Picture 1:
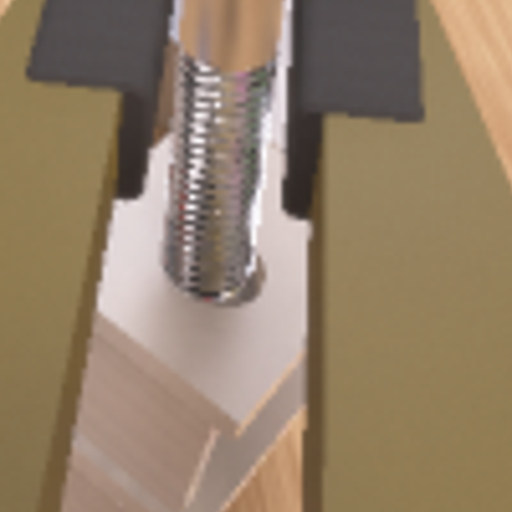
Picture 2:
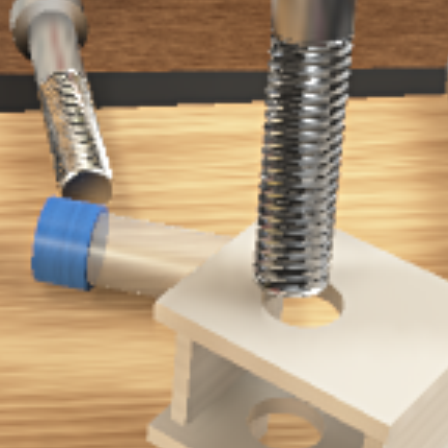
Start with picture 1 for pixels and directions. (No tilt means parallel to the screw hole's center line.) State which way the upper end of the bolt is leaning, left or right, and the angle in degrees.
Left, 9 degrees
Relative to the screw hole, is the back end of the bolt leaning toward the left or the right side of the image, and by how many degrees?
Toward the left side, 9 degrees
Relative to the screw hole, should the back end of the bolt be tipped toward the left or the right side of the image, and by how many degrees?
Toward the right side, 9 degrees
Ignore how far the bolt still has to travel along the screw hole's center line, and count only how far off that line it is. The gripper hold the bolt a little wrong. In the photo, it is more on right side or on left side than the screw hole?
Left side
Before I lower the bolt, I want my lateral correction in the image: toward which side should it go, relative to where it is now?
The right.
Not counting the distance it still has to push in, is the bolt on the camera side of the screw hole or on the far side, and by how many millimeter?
On the camera side, 2.5 mm.
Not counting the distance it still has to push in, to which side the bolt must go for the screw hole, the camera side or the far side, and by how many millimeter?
To the far side, 2.5 mm.
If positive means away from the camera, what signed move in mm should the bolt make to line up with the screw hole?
+2.5 mm
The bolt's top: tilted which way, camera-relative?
Toward the camera.
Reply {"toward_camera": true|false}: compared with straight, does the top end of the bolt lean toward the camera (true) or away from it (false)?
{"toward_camera": true}
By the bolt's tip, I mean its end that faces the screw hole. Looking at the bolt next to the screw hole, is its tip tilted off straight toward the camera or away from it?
Its tip is tilted off away from the camera.
